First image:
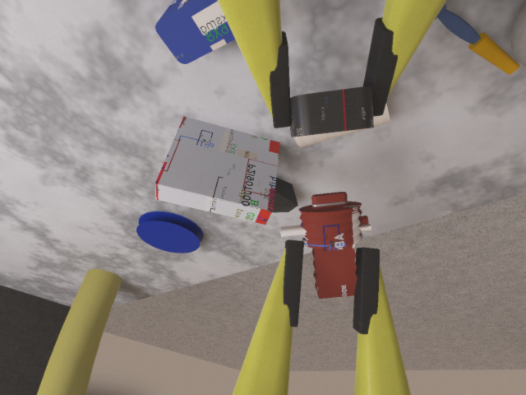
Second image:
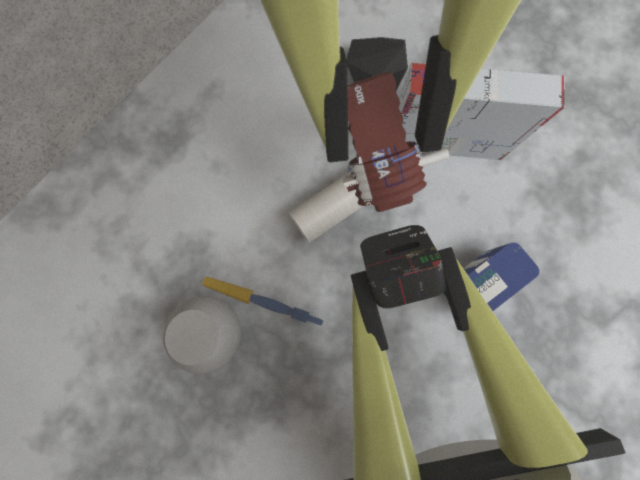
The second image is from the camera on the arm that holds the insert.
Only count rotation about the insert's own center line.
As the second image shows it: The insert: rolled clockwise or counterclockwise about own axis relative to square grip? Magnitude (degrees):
Clockwise, 1°

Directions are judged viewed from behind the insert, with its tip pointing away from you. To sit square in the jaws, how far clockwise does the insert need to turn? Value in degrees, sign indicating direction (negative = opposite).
-1

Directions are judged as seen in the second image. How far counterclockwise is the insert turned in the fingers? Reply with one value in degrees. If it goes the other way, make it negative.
-1
